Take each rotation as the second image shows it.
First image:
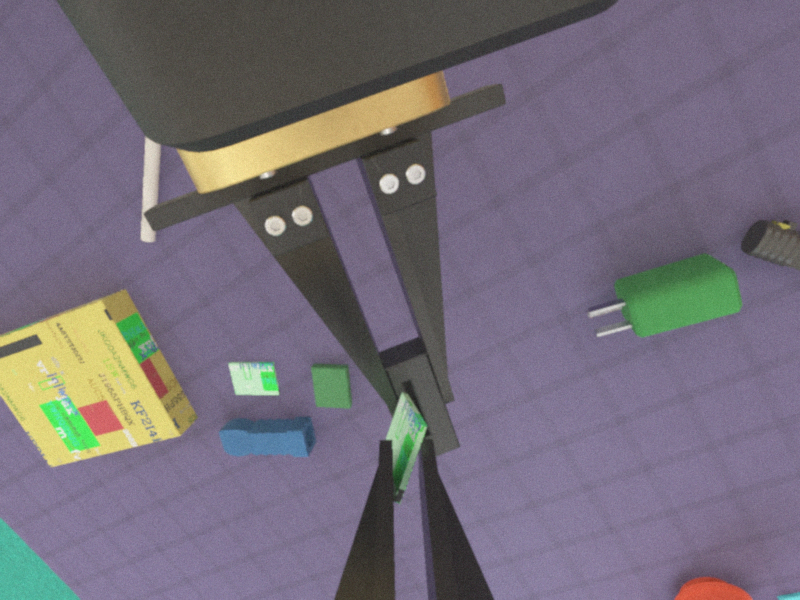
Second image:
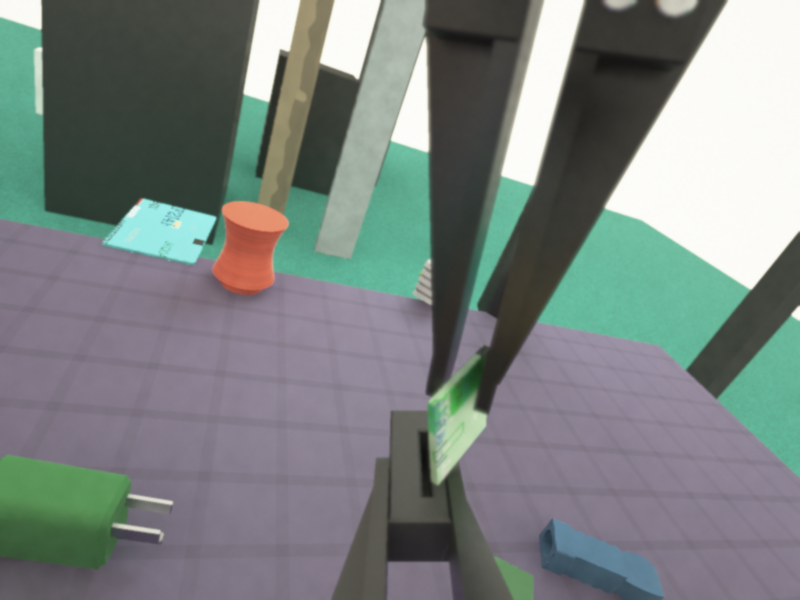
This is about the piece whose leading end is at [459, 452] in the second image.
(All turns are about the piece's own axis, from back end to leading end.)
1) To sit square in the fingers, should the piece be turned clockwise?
No

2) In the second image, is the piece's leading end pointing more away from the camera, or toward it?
Away
